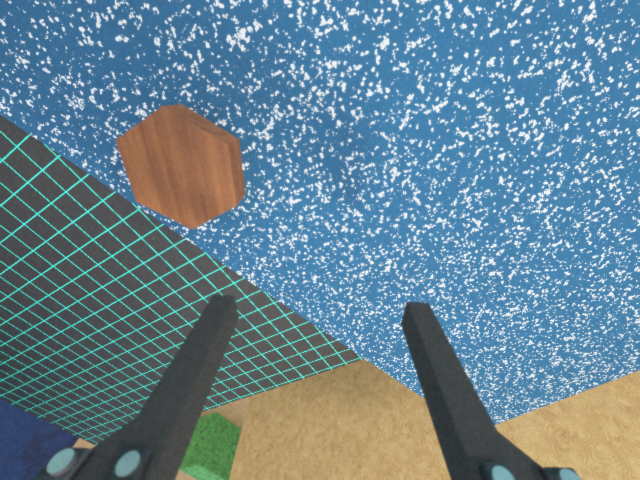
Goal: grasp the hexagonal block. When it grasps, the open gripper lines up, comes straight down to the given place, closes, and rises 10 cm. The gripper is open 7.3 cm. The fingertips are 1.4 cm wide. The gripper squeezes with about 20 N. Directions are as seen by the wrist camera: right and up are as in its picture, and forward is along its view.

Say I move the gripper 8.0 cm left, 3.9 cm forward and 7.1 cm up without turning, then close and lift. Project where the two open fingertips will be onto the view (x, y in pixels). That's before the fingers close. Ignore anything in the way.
(122, 171) and (245, 174)

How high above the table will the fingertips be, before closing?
1.5 cm

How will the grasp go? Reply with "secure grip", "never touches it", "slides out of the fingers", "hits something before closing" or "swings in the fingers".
secure grip

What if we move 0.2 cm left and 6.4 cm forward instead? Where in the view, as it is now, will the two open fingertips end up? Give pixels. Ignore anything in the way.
(264, 283) and (370, 286)

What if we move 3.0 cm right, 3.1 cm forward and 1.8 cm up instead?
(308, 261) and (439, 265)

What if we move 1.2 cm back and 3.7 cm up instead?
(227, 221) and (413, 228)

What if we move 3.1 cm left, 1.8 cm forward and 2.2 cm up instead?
(187, 254) and (330, 259)

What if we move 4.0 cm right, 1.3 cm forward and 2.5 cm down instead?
(327, 351) and (477, 357)

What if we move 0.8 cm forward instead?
(242, 303) and (397, 308)

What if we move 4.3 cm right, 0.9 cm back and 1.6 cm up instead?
(336, 273) and (517, 279)

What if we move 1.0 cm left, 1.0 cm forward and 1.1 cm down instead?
(223, 325) and (376, 331)
